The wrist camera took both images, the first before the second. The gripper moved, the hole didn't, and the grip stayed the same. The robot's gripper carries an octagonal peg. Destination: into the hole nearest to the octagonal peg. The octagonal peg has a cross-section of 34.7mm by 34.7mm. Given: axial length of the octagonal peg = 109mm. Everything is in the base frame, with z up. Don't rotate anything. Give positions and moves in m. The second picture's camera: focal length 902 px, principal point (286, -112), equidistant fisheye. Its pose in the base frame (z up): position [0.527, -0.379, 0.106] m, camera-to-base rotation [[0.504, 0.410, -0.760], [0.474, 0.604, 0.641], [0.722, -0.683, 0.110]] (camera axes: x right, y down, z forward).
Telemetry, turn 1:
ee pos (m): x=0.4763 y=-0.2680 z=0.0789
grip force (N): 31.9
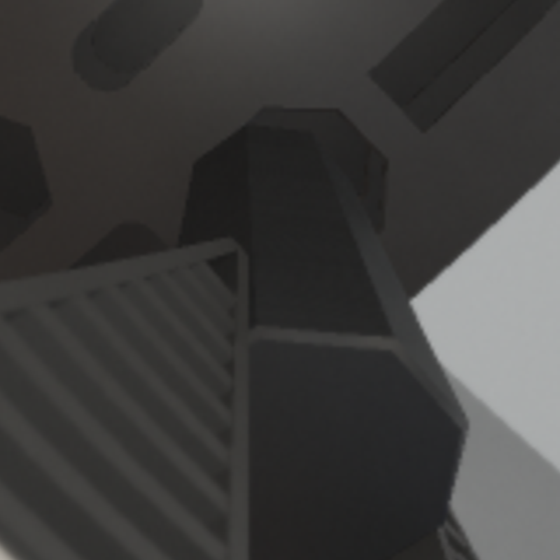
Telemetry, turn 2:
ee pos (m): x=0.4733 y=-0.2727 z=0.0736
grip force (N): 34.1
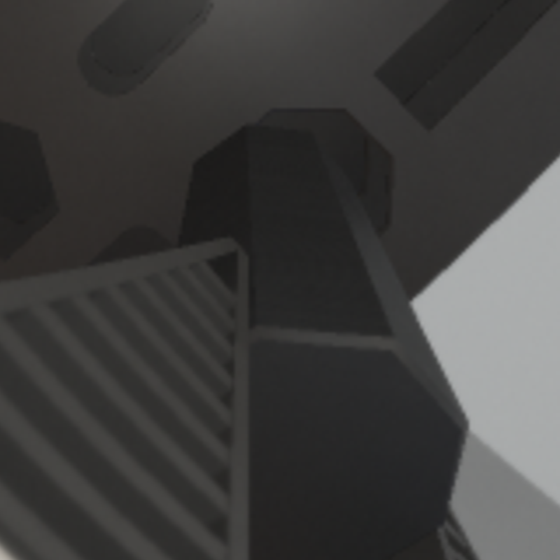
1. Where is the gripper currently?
x=0.4733 y=-0.2727 z=0.0736
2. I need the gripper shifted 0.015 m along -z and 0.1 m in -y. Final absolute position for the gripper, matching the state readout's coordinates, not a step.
x=0.4733 y=-0.3727 z=0.0586
